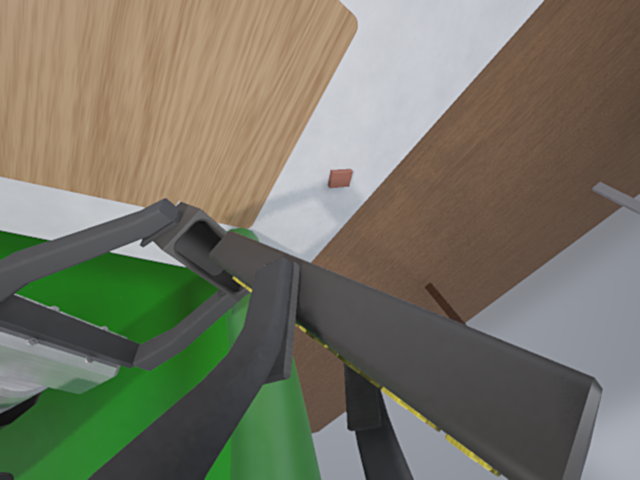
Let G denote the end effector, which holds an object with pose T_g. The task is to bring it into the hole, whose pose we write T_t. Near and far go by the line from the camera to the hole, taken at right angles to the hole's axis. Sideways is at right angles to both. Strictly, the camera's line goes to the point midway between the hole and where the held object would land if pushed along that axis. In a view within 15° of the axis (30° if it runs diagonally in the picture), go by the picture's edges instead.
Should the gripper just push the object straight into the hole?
No. Tilt the object's rear end 4.0 degrees away from the viewer, pivoting on its tip. Move the object 3.7 mm toward the bottom of the picture. Then slide it straight in.
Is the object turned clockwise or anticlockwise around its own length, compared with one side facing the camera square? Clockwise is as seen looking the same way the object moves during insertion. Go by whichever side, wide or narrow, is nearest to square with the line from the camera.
clockwise
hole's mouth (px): [221, 259]
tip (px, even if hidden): [251, 269]
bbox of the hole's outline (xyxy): [171, 216, 261, 296]
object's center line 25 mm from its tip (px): [279, 285]
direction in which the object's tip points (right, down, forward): [-0.62, -0.18, 0.76]
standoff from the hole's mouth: 29.1 mm
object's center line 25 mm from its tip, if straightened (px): [282, 287]
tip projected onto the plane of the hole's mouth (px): [225, 253]
